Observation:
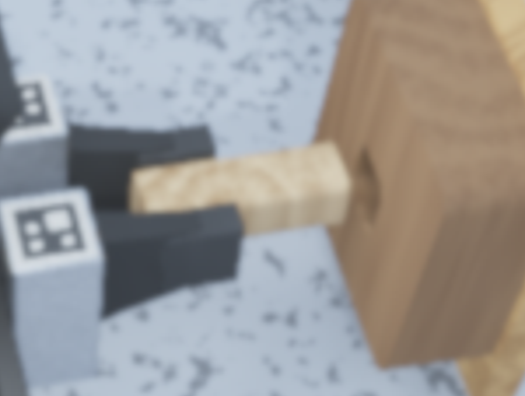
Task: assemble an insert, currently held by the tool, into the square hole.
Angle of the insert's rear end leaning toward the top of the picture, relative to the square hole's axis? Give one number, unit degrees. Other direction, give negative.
-2
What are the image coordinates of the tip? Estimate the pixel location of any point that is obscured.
(336, 182)
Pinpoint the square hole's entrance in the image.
(365, 187)
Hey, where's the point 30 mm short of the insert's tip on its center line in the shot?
(193, 204)
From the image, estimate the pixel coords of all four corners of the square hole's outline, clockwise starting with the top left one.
(362, 140), (383, 193), (369, 234), (349, 182)
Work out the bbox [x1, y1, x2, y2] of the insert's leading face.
[322, 136, 350, 228]
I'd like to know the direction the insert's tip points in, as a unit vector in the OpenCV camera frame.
[0.98, -0.15, 0.14]
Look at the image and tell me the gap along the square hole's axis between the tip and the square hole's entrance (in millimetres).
5 mm
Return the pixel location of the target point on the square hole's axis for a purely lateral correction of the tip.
(341, 190)
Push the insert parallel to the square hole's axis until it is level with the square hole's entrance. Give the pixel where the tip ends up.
(359, 179)
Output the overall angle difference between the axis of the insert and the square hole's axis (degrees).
2 degrees
